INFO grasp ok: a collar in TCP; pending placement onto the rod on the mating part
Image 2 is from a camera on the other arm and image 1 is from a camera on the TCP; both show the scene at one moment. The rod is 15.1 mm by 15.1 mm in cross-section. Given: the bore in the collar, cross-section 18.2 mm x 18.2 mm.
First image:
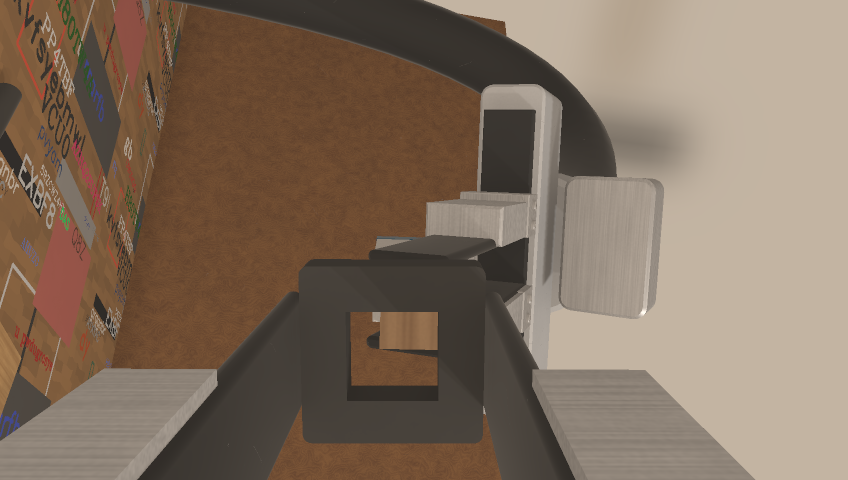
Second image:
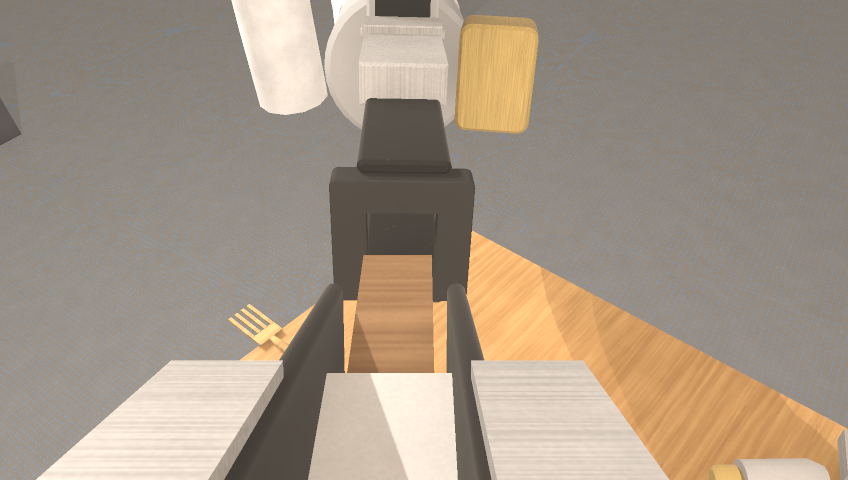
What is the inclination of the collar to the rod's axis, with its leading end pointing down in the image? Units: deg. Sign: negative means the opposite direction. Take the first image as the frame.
-2
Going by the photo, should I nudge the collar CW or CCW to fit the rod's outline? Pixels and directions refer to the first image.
Nudge it 2° CW.
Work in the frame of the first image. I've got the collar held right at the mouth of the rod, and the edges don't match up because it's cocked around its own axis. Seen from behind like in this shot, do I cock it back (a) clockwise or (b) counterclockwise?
a
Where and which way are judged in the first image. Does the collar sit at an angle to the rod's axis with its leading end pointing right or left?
right
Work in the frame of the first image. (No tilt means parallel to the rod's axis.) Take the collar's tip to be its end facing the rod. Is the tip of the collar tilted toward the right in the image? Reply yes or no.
yes
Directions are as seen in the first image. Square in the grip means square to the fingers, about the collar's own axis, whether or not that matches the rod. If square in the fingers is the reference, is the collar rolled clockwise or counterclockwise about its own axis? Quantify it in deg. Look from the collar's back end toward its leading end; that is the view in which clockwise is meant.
0 deg
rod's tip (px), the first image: (411, 319)
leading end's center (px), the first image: (394, 344)
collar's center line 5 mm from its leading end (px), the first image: (393, 351)
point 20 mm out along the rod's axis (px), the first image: (413, 341)
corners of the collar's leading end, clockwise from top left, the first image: (305, 258), (481, 259), (479, 425), (309, 425)
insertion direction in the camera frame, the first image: [-0.05, -0.12, 0.99]
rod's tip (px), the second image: (398, 282)
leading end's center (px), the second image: (401, 244)
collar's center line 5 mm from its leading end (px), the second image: (401, 235)
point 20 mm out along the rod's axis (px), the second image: (400, 235)
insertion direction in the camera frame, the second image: [0.00, 0.54, -0.84]
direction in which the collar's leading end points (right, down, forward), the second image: [0.03, 0.51, -0.86]
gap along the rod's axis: 22.3 mm
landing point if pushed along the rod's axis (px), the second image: (398, 297)
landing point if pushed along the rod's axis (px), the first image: (393, 319)
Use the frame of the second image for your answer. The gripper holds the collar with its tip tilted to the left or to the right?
The tip is tilted to the right.
